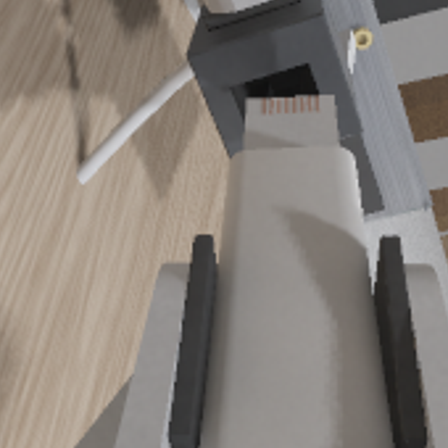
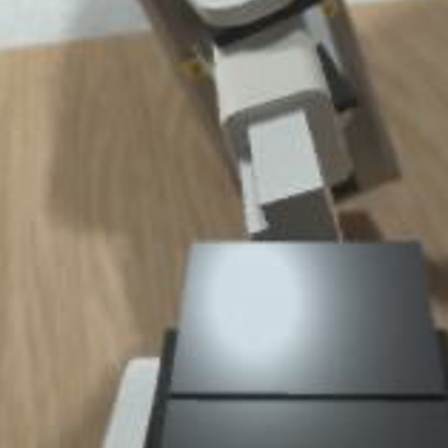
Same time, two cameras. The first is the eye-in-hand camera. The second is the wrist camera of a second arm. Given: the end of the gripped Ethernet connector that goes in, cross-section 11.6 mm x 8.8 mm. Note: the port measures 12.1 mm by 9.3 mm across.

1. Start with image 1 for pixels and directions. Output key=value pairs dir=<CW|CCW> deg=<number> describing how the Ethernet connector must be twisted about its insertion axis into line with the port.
dir=CCW deg=15
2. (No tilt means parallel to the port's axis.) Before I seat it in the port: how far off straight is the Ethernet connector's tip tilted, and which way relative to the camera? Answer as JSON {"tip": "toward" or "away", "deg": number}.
{"tip": "toward", "deg": 8}
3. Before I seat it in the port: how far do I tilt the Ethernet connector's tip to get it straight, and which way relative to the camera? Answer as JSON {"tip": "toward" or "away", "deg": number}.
{"tip": "away", "deg": 8}
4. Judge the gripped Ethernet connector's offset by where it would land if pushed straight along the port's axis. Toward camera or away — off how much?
0.8 mm toward the camera.
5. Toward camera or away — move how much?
0.8 mm away from the camera.
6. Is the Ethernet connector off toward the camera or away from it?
toward
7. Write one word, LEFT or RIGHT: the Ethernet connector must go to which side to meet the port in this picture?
LEFT
